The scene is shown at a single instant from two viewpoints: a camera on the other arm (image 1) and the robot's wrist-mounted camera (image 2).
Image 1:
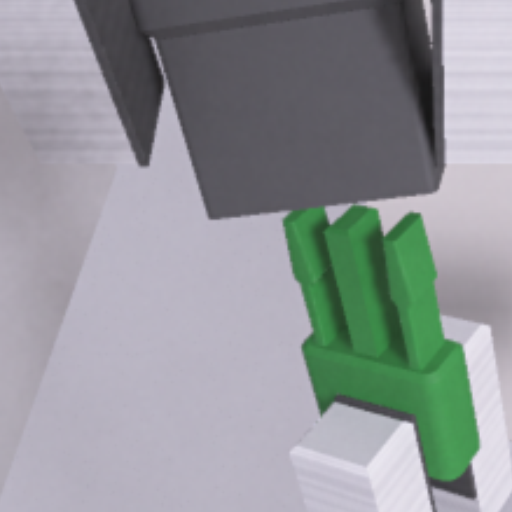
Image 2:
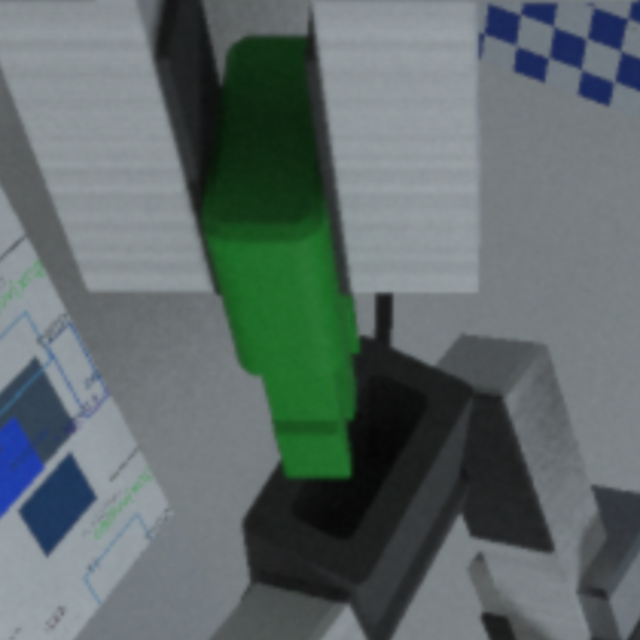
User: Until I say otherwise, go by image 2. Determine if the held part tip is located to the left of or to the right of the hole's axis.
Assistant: Left
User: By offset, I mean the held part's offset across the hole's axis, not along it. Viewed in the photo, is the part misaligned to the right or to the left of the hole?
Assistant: Left
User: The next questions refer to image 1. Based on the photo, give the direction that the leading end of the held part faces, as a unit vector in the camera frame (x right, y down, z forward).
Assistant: [-0.14, -0.81, -0.57]
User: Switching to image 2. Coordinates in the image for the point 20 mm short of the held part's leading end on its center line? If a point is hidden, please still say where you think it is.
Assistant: (302, 291)
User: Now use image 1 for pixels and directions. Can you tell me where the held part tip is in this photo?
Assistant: (350, 217)
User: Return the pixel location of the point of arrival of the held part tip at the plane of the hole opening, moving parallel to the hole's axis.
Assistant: (339, 167)
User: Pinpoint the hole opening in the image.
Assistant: (332, 182)
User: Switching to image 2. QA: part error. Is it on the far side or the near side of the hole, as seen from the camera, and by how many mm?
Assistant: Far side, 2.3 mm
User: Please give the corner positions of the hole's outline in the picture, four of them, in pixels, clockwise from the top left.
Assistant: (373, 369), (433, 397), (348, 544), (285, 514)
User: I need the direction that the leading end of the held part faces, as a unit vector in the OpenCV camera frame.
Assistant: [0.01, 0.52, 0.85]
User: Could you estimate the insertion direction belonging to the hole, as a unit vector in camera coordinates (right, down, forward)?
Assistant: [-0.10, 0.44, 0.89]
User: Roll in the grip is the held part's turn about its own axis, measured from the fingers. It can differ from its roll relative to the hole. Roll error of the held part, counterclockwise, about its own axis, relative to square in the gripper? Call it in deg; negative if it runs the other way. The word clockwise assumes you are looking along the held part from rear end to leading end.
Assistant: 0
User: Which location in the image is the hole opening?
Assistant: (361, 454)
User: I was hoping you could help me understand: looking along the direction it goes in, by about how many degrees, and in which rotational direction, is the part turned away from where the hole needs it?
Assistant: 25° counterclockwise
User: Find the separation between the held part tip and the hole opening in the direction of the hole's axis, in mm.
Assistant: 7.1
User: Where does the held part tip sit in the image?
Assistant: (323, 406)
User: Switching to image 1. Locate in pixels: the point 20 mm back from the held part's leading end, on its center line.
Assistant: (377, 334)
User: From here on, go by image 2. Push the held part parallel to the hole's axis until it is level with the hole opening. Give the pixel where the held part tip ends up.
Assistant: (323, 436)
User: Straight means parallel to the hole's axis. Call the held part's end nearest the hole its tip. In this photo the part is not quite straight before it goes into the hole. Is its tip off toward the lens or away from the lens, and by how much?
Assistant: Toward the lens, 5°
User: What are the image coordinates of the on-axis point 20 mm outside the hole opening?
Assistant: (364, 364)
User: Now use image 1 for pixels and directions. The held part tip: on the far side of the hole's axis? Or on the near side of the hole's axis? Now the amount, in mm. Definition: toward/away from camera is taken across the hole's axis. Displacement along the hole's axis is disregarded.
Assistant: 4.7 mm to the far side
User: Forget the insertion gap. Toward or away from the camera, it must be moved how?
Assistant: Toward the camera
